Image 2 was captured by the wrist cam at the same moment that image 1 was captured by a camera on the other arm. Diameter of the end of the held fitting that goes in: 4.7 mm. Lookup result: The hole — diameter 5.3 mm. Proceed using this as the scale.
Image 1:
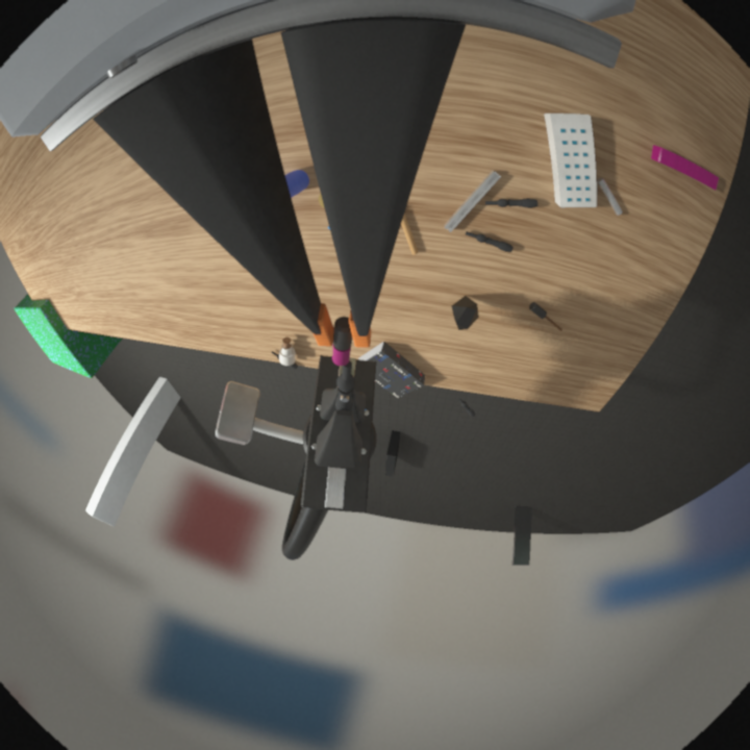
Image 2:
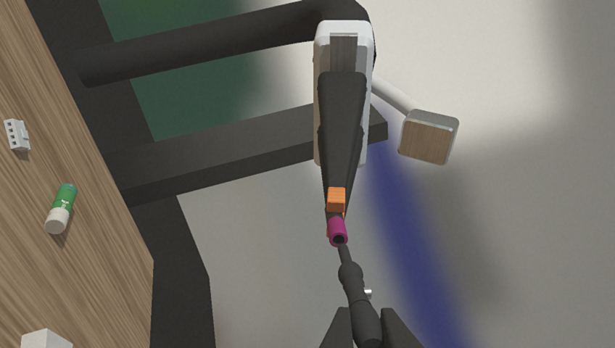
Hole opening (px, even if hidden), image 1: [340, 358]
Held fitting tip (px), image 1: [347, 363]
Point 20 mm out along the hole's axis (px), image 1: [339, 376]
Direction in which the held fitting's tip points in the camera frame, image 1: [0.12, -0.51, -0.85]
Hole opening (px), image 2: [338, 240]
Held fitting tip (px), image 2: [342, 248]
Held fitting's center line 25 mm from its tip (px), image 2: [353, 285]
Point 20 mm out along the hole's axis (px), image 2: [343, 267]
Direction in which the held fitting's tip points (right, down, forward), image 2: [-0.10, -0.42, 0.90]
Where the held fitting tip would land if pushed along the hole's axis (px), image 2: [342, 246]
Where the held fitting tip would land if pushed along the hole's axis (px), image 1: [347, 362]

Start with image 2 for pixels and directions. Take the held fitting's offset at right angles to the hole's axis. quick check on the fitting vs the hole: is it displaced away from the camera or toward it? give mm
away from the camera, 3.8 mm

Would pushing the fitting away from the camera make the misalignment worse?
Yes

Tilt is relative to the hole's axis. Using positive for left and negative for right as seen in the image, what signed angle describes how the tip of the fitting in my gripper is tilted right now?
3°

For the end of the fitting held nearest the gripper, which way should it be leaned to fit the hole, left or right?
left

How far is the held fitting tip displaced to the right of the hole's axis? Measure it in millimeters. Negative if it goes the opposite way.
1.0

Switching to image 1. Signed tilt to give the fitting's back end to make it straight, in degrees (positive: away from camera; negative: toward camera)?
+4°

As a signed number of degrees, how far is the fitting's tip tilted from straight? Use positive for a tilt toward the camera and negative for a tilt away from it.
-4°

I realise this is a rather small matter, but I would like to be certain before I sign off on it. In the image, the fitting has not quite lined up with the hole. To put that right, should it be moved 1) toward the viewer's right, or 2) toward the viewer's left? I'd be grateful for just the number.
2

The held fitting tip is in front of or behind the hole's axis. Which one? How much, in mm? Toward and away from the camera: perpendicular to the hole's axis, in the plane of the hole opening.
1.7 mm in front
